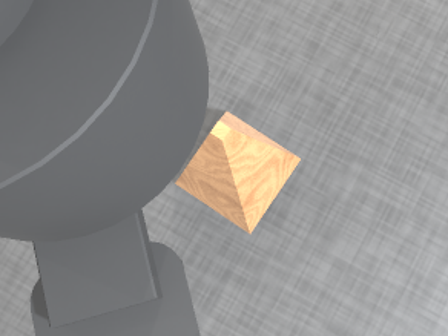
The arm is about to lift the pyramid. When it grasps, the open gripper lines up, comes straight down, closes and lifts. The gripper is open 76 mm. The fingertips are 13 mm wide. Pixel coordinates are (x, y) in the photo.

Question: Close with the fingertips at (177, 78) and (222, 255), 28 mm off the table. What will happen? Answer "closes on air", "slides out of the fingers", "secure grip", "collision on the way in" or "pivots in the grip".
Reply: slides out of the fingers
